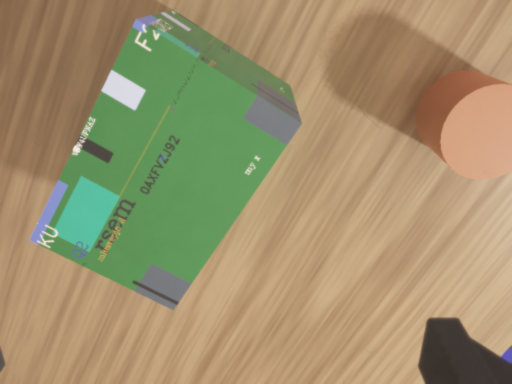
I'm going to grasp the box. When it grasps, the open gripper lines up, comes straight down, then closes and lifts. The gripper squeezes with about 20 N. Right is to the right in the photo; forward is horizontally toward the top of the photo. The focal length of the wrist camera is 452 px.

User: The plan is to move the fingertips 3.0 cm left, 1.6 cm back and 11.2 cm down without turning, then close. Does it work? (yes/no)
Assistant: no

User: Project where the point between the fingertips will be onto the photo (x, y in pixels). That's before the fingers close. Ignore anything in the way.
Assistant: [167, 178]

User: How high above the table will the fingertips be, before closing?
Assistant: 5.3 cm
